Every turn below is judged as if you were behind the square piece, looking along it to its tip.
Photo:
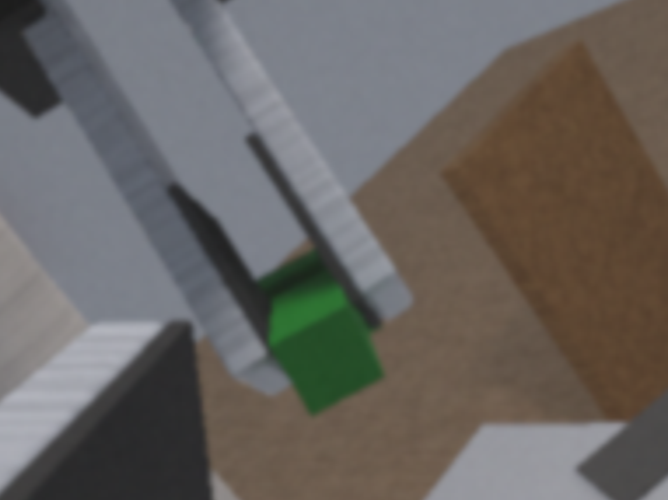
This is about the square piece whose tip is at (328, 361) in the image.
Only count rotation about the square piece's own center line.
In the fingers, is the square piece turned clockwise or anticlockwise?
anticlockwise
